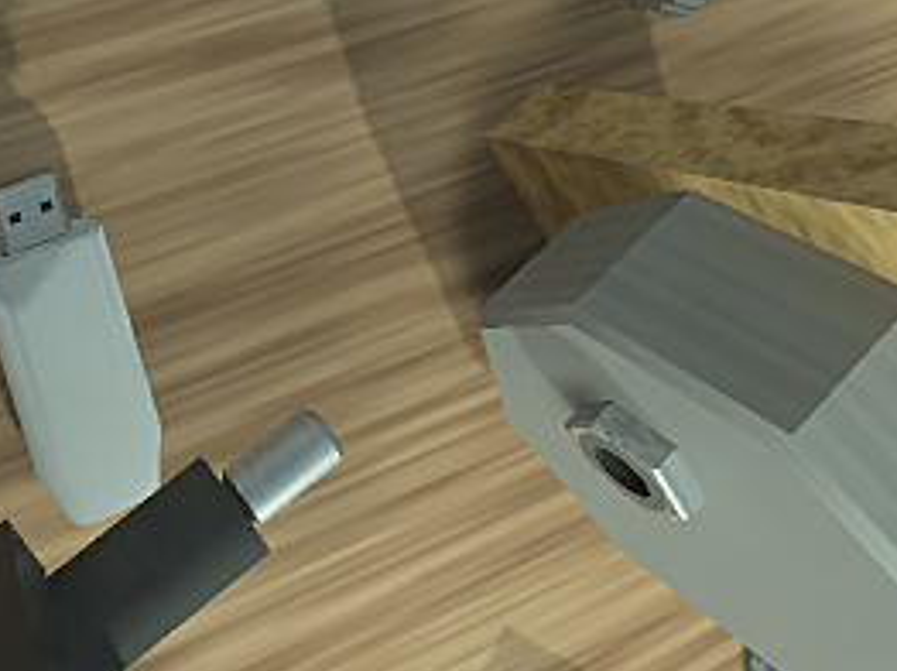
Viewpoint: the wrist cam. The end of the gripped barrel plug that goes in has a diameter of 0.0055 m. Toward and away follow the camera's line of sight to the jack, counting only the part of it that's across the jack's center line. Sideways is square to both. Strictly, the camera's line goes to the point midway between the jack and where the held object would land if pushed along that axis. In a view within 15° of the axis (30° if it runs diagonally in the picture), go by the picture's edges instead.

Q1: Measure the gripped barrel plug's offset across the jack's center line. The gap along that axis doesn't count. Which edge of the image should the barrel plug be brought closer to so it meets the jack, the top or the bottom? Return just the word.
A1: bottom
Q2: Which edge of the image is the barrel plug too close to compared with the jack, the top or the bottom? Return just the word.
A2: top
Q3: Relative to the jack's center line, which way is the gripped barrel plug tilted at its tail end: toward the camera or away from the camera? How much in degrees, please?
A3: Away, 6 degrees
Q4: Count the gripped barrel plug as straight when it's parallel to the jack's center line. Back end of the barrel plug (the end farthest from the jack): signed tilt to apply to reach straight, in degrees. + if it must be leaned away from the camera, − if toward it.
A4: -6°
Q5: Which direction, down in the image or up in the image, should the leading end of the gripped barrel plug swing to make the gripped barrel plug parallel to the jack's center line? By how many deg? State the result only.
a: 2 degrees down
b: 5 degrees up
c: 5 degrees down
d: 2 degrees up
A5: b
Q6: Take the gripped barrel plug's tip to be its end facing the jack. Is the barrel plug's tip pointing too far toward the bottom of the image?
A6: Yes
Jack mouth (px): (621, 471)
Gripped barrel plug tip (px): (327, 428)
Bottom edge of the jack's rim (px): (648, 496)
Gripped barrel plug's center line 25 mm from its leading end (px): (114, 599)
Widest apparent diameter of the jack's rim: 73 px
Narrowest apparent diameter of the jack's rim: 20 px
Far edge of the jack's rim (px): (612, 477)
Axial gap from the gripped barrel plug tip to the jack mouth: 22.0 mm
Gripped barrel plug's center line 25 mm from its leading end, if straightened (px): (126, 618)
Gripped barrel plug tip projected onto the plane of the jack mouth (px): (487, 276)
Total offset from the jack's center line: 24.7 mm
